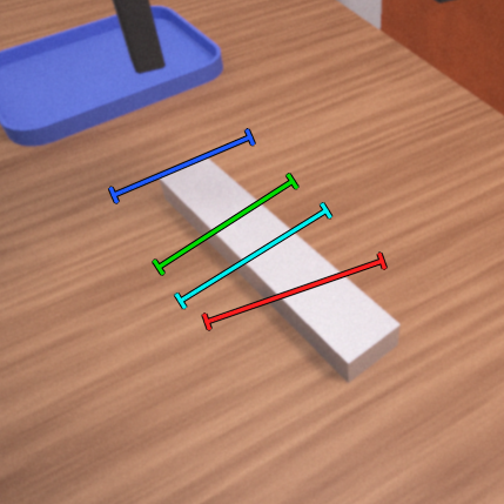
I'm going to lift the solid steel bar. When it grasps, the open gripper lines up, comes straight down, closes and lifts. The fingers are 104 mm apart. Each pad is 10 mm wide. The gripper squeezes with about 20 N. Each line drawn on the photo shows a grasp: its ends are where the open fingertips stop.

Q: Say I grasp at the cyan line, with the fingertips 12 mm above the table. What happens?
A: It's held firmly, and lifts cleanly.
